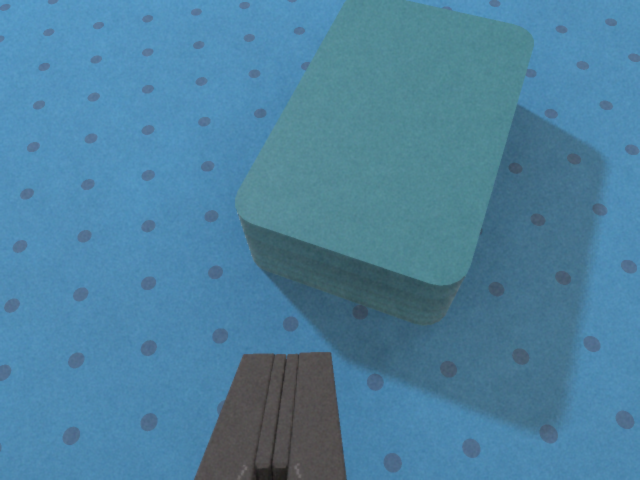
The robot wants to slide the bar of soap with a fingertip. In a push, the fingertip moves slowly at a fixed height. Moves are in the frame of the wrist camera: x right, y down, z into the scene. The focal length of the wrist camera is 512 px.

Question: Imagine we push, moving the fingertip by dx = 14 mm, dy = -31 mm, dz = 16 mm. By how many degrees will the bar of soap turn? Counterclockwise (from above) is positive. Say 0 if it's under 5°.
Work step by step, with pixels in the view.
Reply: The push goes from (288, 383) to (348, 238).
In the view, it goes mostly up.
The center of mass is at (392, 144). Projected to the push's height, it's at (394, 129).
The push's line passes through the center of mass.
Pushing up, through the center of mass, slides it with almost no turn.
Answer: 0

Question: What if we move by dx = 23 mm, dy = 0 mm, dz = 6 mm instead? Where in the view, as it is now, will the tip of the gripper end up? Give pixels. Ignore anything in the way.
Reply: (392, 375)

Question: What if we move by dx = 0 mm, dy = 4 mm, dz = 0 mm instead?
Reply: (288, 401)
